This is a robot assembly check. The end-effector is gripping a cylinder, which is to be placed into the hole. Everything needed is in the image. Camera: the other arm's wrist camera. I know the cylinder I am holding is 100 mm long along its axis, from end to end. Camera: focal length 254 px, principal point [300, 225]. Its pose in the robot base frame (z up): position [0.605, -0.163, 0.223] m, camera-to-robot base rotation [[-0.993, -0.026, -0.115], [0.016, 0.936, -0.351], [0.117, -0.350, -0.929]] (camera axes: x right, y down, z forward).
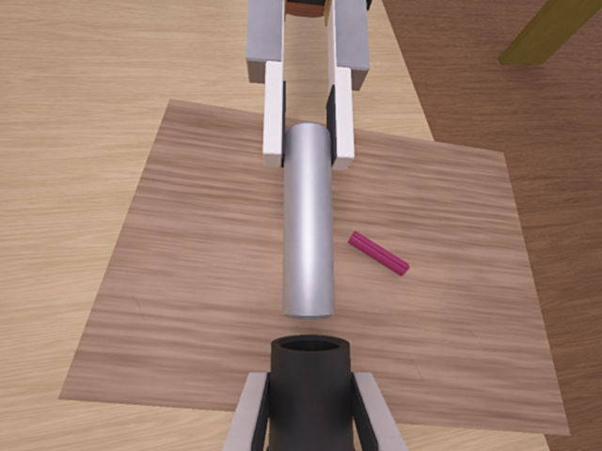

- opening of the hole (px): [310, 342]
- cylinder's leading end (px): [308, 316]
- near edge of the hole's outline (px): [310, 350]
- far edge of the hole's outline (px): [310, 336]
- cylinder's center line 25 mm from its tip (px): [308, 265]
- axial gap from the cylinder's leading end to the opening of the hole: 15 mm
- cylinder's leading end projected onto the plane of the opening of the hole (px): [308, 348]
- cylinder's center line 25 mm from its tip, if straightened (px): [308, 265]

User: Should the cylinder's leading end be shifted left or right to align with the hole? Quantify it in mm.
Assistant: 1 mm right

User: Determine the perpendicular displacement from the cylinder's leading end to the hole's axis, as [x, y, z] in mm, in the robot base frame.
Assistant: [-2.6, -1.7, -11.8]

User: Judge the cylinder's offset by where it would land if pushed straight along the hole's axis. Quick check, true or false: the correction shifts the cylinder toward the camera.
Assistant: False

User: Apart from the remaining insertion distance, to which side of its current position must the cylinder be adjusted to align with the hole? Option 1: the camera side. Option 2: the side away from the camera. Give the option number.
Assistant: 2

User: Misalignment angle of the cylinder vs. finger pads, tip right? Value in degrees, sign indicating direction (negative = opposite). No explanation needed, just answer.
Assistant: 0

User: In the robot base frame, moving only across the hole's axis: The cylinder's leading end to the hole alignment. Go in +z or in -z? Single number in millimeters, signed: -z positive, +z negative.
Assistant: 12

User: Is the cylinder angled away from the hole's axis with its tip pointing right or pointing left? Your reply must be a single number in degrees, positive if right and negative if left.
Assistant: 0
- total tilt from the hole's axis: 0 degrees
